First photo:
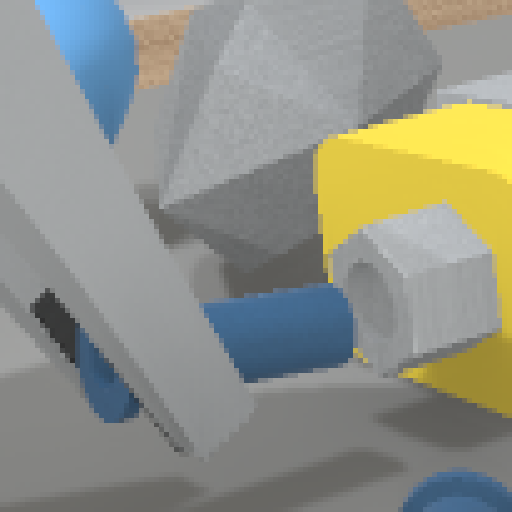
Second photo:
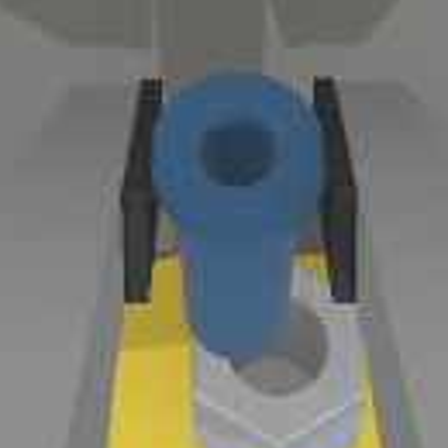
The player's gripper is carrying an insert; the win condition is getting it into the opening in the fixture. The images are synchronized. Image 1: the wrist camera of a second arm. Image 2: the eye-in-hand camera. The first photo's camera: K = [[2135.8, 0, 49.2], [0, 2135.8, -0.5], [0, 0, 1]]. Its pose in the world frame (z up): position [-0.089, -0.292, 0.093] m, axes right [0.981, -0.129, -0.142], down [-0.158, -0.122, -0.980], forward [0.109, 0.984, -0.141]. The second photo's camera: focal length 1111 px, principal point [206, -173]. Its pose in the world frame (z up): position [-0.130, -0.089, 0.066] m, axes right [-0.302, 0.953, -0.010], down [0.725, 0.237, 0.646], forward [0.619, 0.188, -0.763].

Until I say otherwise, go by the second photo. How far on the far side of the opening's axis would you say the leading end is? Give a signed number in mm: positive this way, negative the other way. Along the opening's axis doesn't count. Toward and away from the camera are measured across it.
-0.3
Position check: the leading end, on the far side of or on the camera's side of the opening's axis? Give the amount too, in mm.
0.3 mm to the camera's side
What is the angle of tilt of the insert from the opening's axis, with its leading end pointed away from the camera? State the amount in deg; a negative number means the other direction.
6.4
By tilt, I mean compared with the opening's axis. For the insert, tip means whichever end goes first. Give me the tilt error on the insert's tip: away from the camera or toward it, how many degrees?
Away from the camera, 6.4°
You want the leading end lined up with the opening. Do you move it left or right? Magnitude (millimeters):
3.9 mm right
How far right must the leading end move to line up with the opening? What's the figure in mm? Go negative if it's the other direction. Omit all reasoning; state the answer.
3.9
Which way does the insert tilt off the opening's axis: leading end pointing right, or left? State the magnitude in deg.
0.6° left
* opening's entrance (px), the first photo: [370, 302]
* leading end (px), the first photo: [332, 325]
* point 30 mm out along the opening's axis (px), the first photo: [151, 368]
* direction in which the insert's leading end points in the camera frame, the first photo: [0.90, -0.08, 0.43]
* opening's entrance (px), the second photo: [276, 342]
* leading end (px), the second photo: [236, 304]
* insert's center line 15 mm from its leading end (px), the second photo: [237, 236]
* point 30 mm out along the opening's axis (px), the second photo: [284, 167]
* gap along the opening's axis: 7.9 mm
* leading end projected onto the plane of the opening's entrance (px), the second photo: [236, 344]
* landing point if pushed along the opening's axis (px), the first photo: [388, 308]
